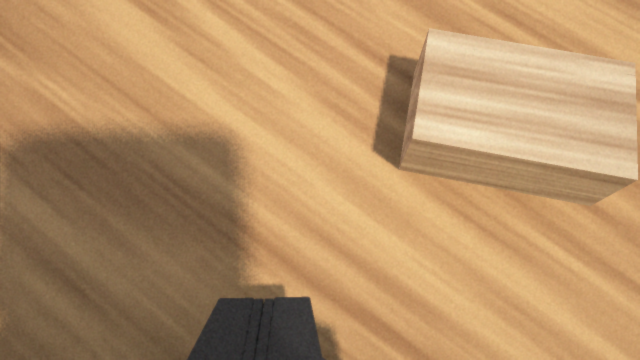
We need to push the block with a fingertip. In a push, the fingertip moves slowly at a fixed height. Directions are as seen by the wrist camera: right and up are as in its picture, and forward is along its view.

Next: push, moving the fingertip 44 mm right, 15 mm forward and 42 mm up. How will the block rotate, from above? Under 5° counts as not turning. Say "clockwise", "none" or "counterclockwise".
clockwise

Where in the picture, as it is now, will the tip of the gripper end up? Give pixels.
[471, 111]
